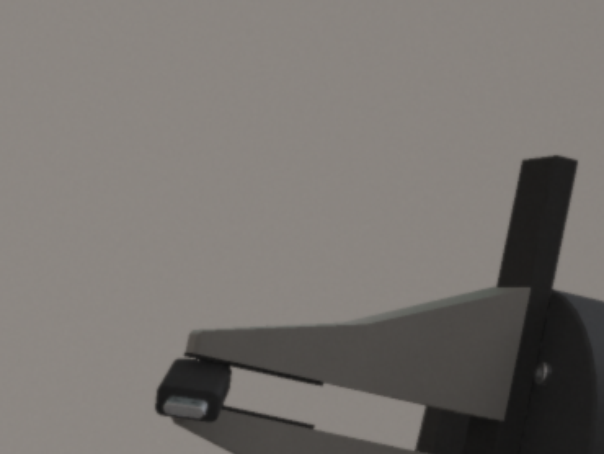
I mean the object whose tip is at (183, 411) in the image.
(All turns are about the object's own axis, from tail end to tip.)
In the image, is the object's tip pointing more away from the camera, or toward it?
Toward
